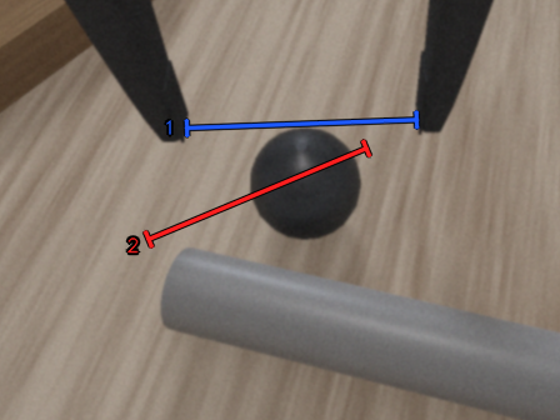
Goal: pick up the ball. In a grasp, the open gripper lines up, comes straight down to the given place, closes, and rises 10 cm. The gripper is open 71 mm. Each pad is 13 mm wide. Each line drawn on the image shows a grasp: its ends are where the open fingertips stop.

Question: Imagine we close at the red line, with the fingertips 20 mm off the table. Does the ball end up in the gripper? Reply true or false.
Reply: true
